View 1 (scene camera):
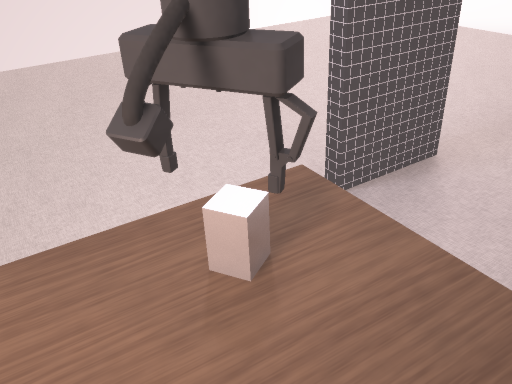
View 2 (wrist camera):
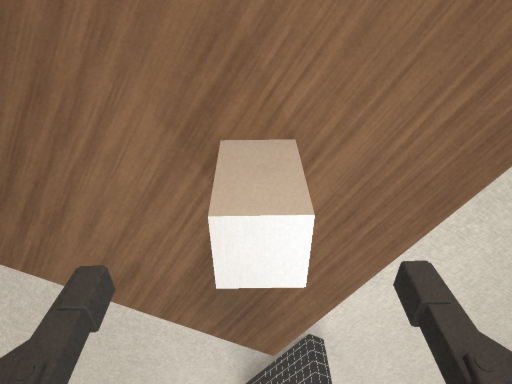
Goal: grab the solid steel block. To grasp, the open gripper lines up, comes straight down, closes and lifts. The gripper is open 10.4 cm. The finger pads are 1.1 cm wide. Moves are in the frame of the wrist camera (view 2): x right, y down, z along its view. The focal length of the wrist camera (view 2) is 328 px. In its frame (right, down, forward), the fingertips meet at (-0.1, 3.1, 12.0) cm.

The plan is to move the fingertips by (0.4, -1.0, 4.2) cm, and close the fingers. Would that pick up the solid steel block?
No

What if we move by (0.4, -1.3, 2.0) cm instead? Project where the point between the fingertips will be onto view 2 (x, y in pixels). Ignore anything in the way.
(263, 233)

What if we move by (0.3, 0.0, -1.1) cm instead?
(262, 283)

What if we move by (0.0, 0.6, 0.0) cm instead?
(254, 292)

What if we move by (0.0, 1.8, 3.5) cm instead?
(254, 293)

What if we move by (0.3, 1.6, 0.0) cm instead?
(263, 319)

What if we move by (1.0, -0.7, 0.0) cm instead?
(281, 257)

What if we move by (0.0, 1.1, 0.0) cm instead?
(254, 306)
